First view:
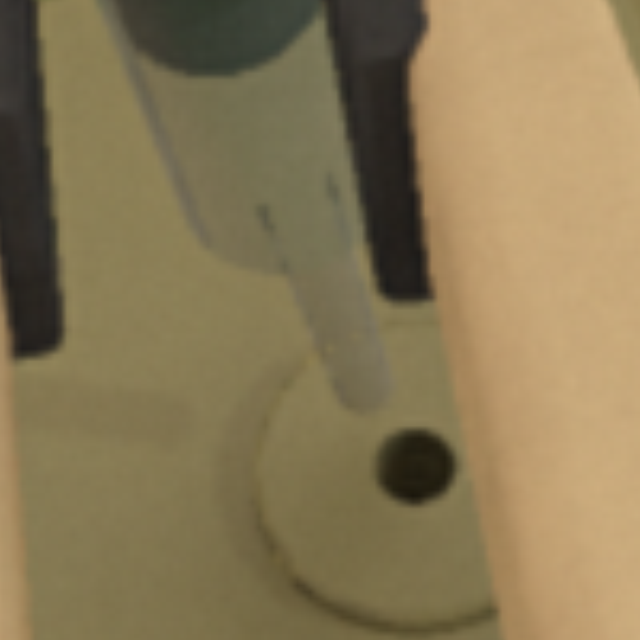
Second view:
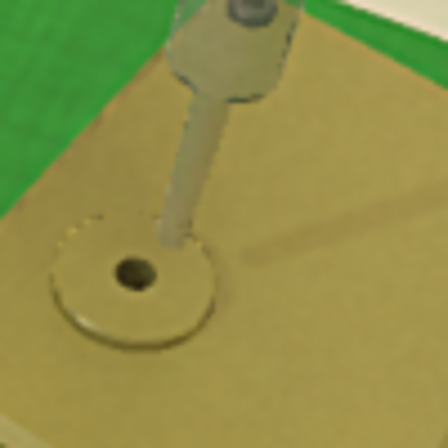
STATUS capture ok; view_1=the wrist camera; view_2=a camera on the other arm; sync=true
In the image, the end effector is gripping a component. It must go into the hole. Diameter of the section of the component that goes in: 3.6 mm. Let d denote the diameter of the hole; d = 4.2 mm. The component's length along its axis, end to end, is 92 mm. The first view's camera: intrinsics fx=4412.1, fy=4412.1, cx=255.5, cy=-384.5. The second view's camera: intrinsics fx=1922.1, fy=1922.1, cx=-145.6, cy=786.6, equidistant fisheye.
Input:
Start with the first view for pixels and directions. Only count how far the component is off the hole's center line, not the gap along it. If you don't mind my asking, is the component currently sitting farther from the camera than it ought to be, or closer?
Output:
farther
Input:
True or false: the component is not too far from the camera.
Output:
False
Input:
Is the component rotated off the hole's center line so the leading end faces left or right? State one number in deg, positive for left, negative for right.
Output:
-7
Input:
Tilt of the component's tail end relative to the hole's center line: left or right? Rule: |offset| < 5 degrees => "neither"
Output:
Left
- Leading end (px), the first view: [364, 387]
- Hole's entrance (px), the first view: [415, 466]
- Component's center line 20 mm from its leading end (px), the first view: [298, 202]
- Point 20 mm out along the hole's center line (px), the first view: [402, 281]
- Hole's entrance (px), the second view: [135, 273]
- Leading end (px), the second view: [170, 238]
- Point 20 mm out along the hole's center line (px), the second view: [159, 140]
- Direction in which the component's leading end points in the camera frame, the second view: [-0.07, 0.45, 0.89]
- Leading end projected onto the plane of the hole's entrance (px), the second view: [163, 274]
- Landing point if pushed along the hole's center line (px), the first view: [369, 438]
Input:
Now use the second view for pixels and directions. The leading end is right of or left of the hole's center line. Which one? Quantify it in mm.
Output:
3 mm right
